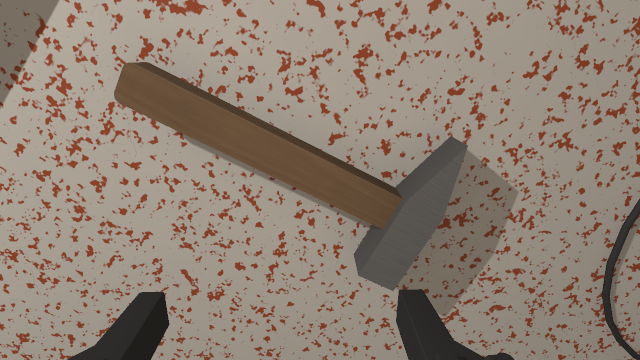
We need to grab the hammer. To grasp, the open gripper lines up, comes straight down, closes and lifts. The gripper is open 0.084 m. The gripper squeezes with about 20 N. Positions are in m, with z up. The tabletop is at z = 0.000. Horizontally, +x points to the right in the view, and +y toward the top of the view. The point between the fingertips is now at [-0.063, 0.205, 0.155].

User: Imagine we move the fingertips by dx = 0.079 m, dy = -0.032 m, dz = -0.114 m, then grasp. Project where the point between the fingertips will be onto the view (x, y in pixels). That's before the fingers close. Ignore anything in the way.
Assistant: [409, 236]

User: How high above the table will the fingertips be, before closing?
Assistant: 0.041 m

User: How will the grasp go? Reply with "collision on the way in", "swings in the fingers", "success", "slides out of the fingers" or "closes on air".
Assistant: closes on air

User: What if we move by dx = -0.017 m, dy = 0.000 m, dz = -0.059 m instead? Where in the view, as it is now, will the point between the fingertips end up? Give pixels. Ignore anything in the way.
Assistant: [259, 232]

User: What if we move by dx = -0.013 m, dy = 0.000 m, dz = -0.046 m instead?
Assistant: [263, 246]

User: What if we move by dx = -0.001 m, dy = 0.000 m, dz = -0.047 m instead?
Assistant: [287, 244]

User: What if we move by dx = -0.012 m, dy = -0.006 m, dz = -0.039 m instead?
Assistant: [264, 264]
